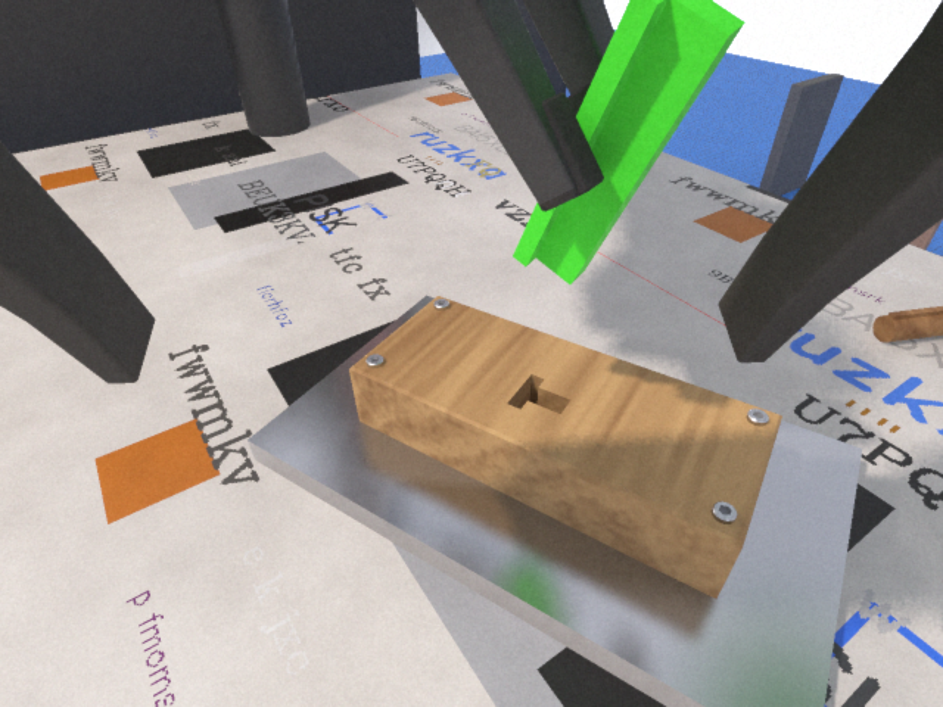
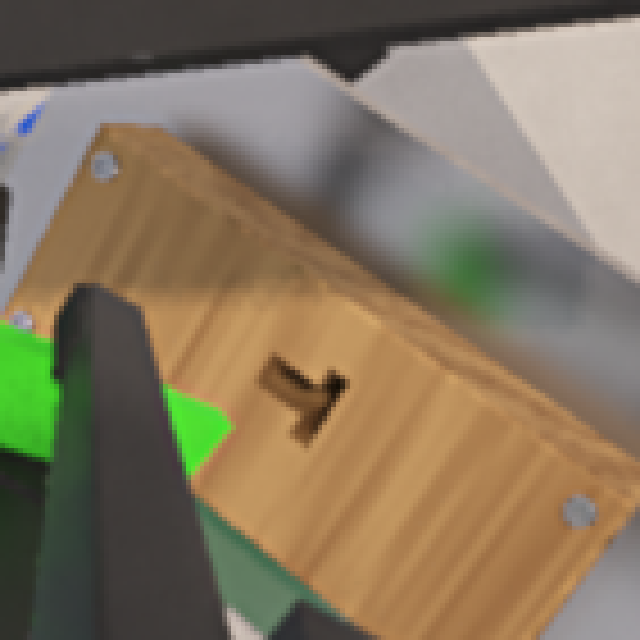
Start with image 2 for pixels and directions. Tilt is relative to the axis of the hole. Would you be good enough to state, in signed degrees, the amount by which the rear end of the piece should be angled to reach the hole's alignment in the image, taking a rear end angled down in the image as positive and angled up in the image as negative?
+24°
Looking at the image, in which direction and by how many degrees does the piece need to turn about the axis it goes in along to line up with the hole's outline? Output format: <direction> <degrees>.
counterclockwise 5
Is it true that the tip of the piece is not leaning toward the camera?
No
